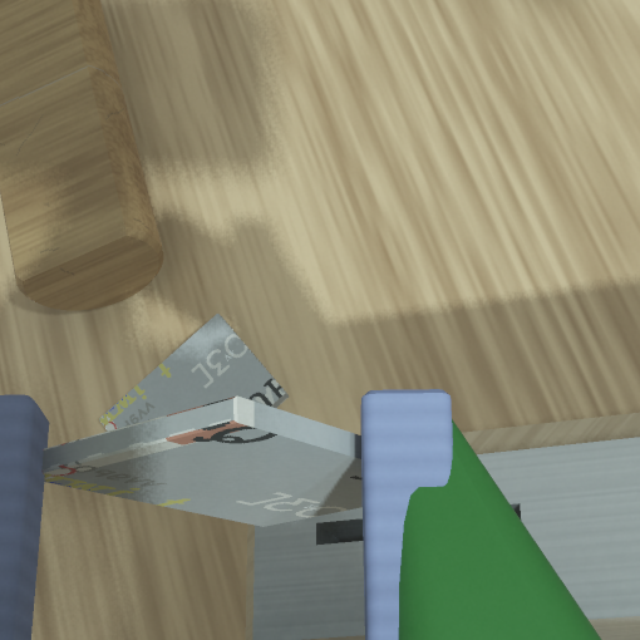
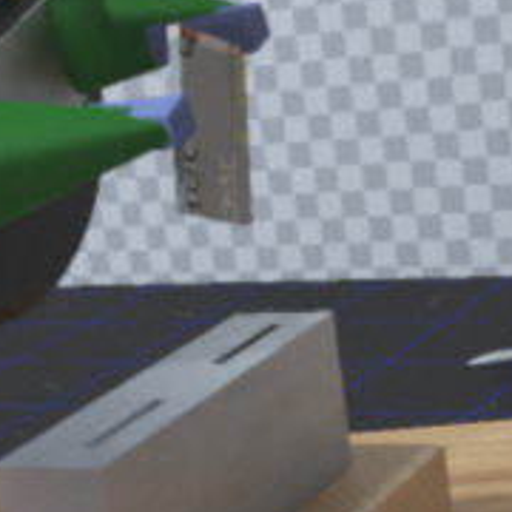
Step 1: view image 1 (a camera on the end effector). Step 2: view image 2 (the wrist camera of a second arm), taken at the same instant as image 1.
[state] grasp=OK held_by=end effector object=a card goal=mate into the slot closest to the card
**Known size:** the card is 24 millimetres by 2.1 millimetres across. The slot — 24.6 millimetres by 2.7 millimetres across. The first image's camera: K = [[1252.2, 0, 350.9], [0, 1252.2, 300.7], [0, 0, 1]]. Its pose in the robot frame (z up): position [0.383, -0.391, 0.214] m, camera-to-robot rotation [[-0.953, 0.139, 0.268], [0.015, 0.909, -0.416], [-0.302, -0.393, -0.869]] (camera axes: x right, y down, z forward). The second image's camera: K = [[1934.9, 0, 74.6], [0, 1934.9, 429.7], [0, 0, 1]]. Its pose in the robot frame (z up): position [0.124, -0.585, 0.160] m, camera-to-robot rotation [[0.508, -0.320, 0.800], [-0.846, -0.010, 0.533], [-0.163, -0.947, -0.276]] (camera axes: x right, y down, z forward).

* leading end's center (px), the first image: [356, 498]
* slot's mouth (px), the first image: [416, 524]
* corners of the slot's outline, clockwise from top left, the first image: [316, 523], [519, 503], [521, 526], [316, 545]
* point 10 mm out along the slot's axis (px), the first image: [392, 502]
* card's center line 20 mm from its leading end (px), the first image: [222, 464]
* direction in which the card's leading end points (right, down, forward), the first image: [0.59, 0.27, 0.76]
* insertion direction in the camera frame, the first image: [0.30, 0.39, 0.87]
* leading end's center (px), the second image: [215, 218]
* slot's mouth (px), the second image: [247, 343]
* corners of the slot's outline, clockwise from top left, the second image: [209, 363], [270, 324], [283, 324], [223, 363]
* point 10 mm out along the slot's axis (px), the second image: [239, 289]
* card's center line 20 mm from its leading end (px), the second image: [210, 105]
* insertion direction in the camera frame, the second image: [0.16, 0.95, 0.28]
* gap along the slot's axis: 22.7 mm
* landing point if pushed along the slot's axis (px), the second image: [233, 343]
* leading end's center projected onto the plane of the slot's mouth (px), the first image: [415, 548]
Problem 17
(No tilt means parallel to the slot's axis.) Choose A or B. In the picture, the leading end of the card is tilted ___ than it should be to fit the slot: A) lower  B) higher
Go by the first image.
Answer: B
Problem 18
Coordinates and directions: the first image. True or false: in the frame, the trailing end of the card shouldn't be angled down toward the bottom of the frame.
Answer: True
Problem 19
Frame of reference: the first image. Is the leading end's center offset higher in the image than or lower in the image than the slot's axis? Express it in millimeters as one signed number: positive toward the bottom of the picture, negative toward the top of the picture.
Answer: +2.8
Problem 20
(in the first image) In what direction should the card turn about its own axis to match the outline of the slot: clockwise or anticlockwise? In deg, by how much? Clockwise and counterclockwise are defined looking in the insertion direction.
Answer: 0 deg
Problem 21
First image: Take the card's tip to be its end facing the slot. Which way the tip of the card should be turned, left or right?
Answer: It should be turned to the left.
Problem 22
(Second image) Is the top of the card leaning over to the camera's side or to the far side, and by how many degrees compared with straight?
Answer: To the far side, 18 degrees.
